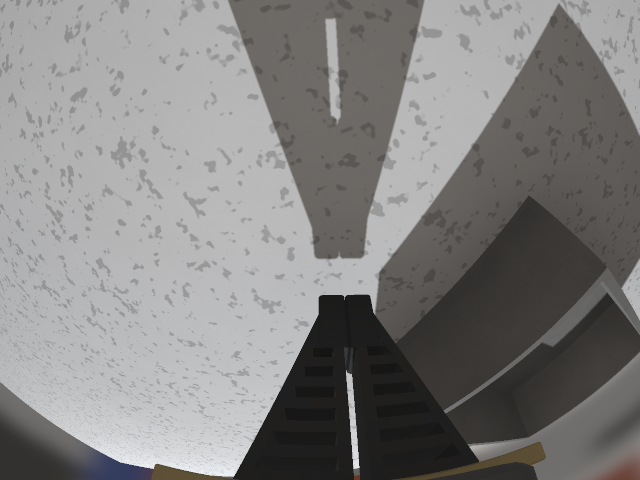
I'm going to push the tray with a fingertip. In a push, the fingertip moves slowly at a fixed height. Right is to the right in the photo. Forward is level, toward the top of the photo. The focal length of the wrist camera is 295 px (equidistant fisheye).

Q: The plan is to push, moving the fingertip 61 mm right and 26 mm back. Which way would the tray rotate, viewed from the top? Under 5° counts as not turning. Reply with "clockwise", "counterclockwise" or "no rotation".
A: no rotation

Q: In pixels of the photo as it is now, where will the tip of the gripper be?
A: (464, 339)

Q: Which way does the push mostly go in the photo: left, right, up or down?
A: right

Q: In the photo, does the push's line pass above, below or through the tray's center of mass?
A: Through it
